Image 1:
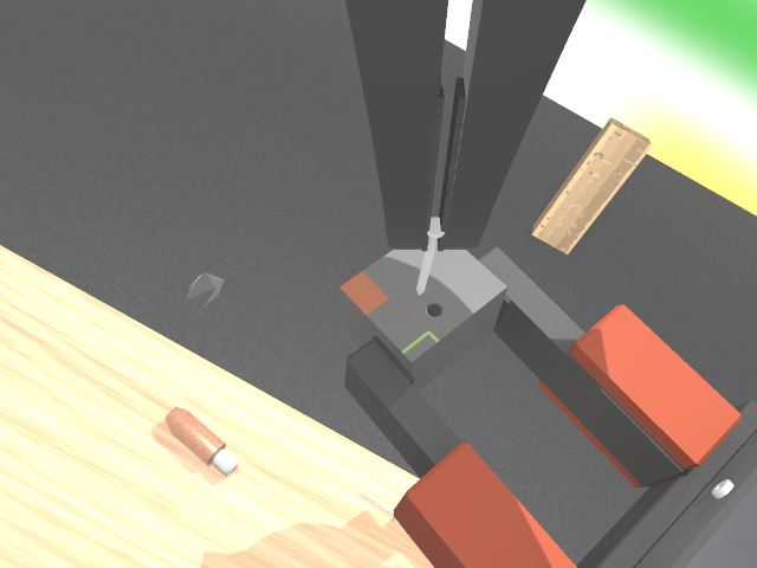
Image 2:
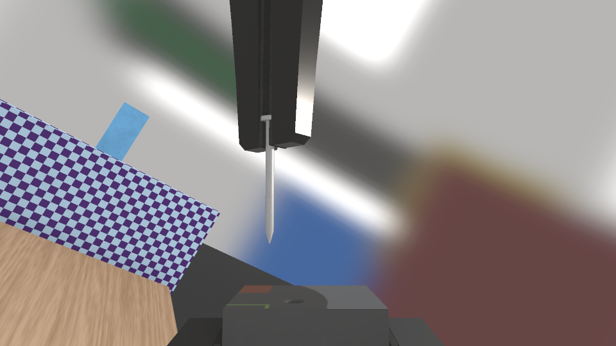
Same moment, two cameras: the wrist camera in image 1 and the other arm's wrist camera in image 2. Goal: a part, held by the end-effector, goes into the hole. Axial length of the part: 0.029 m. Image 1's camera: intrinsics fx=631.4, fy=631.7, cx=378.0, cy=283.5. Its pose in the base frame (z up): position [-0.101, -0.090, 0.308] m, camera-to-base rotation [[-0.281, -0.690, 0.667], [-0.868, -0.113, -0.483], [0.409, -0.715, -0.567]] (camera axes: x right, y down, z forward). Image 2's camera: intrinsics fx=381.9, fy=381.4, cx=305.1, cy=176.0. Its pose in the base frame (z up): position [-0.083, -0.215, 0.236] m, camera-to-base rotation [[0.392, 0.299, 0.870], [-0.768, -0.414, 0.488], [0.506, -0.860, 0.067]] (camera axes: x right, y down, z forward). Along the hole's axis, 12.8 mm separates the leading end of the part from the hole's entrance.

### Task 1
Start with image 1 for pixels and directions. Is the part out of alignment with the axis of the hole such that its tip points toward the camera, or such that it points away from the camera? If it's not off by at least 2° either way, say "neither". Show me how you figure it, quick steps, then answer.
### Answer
If it were straight, the part would be seen about 32° from end-on
It's seen about 29° from end-on
Its back end leans 32 - 29 = 3° toward the camera, so its tip points away from the camera
So: Away
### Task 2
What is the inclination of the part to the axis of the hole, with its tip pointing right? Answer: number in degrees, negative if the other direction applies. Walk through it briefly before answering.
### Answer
Tip at (419, 295)
20 mm back along its center line: (429, 251)
If it were straight, that would be at (424, 245)
The difference has a component of 6.3 px right
At about 4.73 px/mm, that's 6.3 / 4.73 = 1.3 mm
Its back end leans asin(1.3 / 20) = 4° that way, so its tip points left
So: -4
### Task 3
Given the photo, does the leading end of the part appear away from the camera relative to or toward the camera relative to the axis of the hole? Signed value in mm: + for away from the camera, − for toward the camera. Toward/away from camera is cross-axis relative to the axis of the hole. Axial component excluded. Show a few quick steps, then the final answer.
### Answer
Image 1: tip at (419, 295), hole at (434, 309)
Image 2: tip at (269, 243), hole at (294, 301)
Let g be the gap along the axis, d the offset away from image 1's camera, and s the offset to the right in image 1
s ≈ -4.2 mm
In image 1 it looks 2.9 mm out along the axis: 0.51 g + 0.86 d + 0.02 s = 2.9
In image 2 it looks 12.7 mm out along the axis: 0.98 g + 0.13 d - 0.15 s = 12.7
Solving: g = 12.9 mm, d = -4.2 mm
So: -4.2
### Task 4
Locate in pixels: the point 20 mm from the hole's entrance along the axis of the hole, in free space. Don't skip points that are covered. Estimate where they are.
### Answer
(440, 266)
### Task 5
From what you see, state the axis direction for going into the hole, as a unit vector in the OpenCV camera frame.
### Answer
[0.00, 0.54, 0.84]
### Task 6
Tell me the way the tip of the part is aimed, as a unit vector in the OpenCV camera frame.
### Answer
[-0.06, 0.48, 0.88]
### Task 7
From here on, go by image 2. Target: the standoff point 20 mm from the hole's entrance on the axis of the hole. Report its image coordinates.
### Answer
(294, 212)
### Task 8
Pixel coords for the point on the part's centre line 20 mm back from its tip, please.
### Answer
(269, 157)
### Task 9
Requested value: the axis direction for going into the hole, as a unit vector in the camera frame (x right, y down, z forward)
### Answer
[0.00, 0.99, -0.12]
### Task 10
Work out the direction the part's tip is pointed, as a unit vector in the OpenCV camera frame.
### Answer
[0.00, 1.00, -0.03]
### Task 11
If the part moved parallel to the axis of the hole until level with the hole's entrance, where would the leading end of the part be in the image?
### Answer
(268, 300)
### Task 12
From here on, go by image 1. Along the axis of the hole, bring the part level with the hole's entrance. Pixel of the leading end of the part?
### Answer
(416, 321)
